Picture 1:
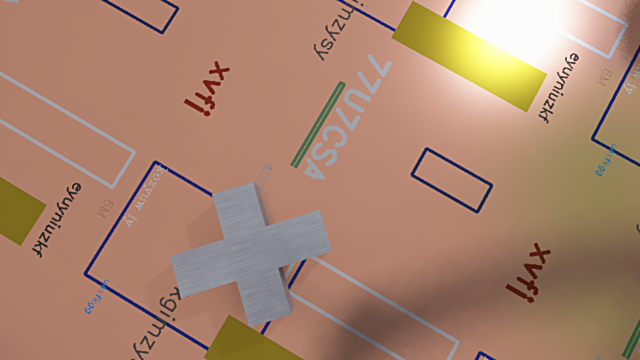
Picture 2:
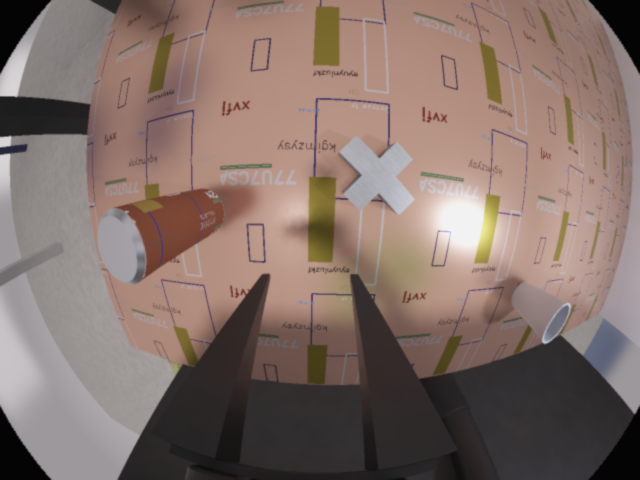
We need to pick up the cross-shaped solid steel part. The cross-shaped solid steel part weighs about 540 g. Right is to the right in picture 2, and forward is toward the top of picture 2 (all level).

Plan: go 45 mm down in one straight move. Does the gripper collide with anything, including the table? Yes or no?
No
